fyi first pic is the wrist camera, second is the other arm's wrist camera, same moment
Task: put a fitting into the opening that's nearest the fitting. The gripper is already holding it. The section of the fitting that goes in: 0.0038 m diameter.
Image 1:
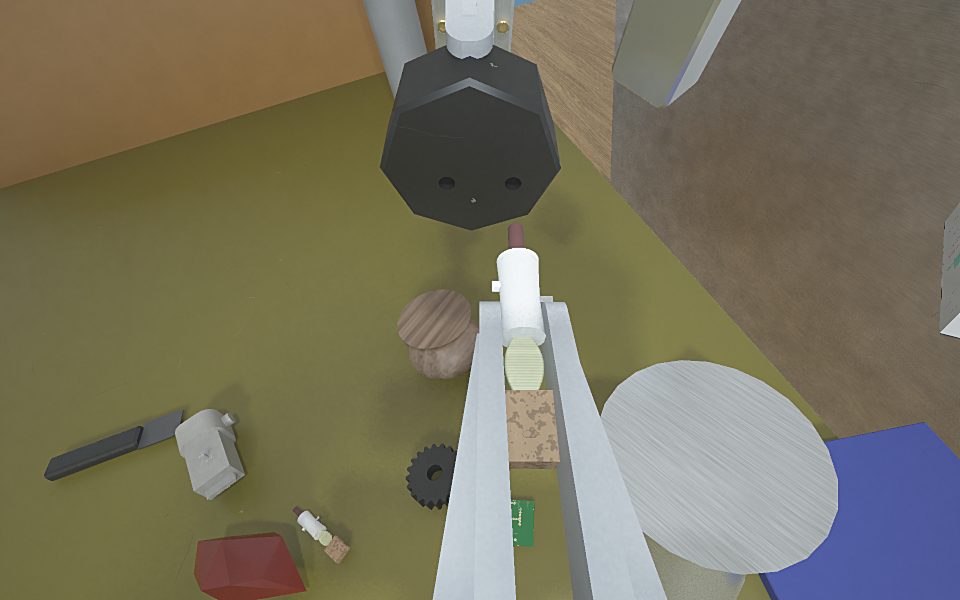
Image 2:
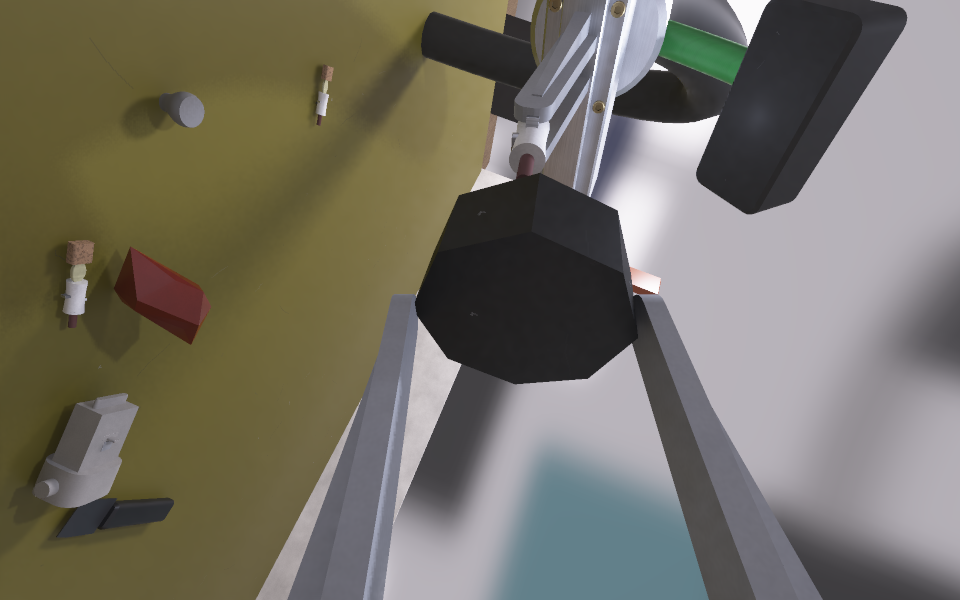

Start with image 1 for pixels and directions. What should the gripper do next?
It's lined up and straight, so slide it straight in.
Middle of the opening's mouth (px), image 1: x=513, y=183
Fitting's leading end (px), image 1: x=515, y=227
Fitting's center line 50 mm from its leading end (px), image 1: x=528, y=439
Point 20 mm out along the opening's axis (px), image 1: x=516, y=241
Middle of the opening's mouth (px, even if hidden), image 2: x=515, y=218
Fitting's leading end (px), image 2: x=523, y=181
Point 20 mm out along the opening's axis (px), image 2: x=524, y=171
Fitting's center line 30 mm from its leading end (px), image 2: x=533, y=127
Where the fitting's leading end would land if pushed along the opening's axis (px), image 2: x=515, y=219
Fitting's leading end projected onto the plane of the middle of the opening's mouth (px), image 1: x=512, y=183
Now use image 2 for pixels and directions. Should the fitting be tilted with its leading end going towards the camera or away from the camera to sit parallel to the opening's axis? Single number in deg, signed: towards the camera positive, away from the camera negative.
-0.2
